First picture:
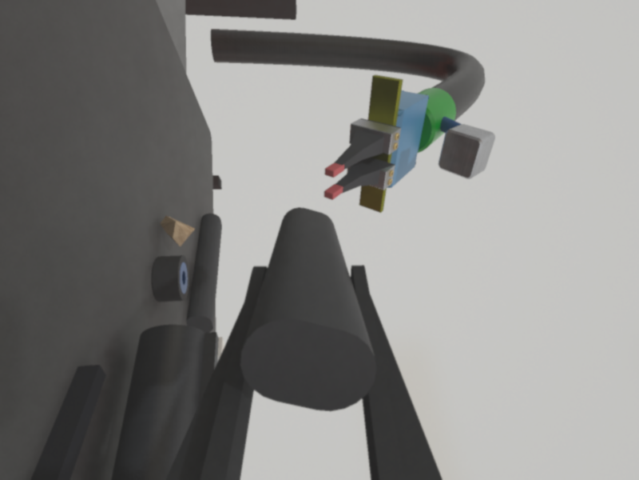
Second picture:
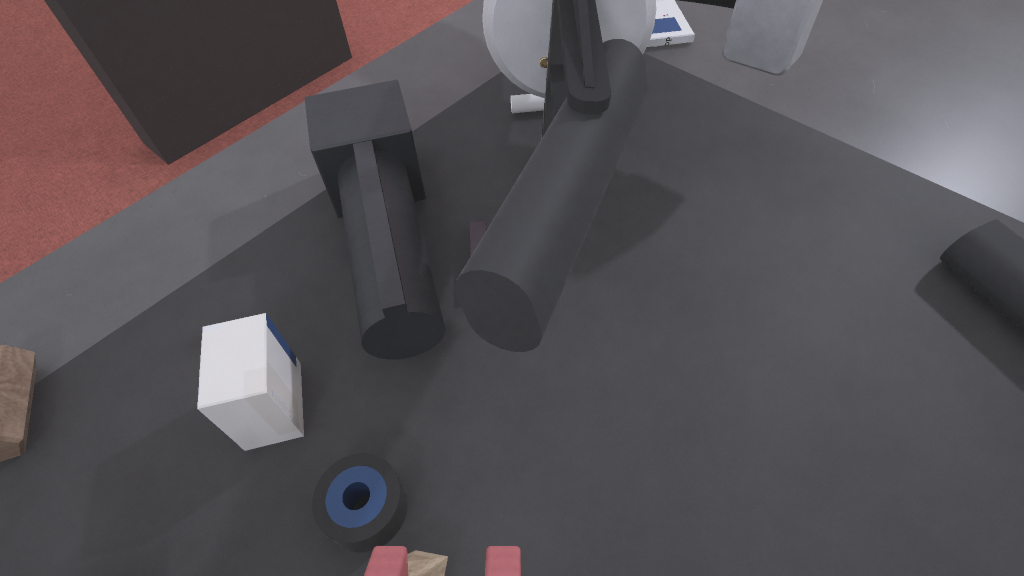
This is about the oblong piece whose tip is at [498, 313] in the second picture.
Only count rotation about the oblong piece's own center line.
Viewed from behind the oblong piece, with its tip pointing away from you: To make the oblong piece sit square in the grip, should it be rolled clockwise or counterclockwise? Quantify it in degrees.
17° counterclockwise

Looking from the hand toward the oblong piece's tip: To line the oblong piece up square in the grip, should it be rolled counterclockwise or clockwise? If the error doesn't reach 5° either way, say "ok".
Counterclockwise

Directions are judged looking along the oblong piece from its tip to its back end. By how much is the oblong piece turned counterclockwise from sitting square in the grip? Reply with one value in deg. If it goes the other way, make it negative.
17

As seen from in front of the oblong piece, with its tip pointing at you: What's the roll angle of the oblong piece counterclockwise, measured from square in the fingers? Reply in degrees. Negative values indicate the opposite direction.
17
